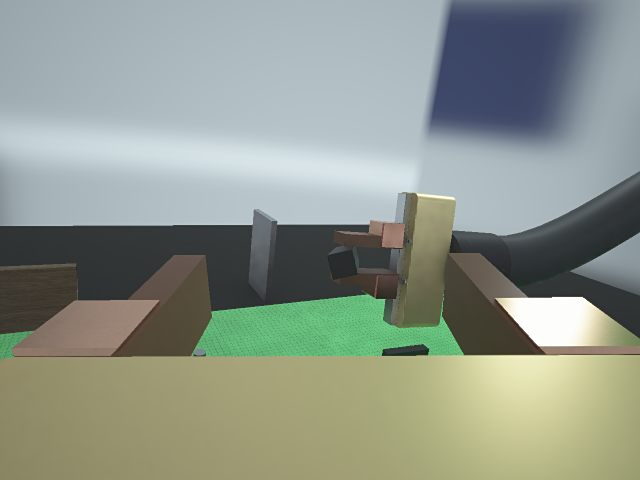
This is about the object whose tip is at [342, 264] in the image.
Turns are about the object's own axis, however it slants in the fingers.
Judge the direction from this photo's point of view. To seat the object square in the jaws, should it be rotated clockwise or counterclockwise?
Clockwise
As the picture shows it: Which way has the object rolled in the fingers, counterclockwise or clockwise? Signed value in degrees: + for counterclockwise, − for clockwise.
+19.6
